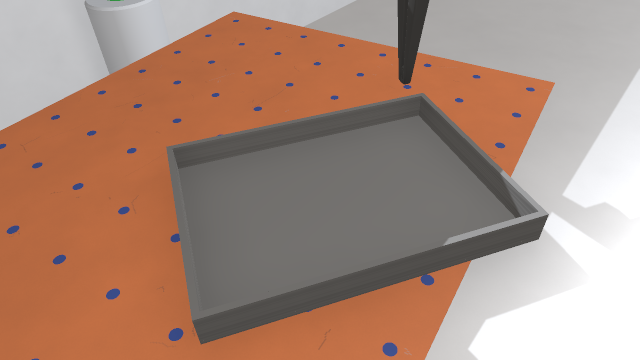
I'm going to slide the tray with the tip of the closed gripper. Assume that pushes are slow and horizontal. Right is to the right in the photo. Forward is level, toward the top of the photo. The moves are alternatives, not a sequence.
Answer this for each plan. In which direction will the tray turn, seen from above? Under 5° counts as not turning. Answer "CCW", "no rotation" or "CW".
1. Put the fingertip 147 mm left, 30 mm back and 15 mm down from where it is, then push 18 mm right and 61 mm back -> CCW
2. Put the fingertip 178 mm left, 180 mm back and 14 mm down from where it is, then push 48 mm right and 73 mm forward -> CW
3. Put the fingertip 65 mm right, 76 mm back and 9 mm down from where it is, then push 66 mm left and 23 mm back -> no rotation
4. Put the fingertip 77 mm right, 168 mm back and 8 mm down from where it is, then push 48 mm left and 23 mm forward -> CCW
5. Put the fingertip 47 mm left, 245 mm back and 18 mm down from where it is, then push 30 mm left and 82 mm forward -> CW
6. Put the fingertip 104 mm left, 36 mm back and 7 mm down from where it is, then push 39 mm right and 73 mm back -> no rotation
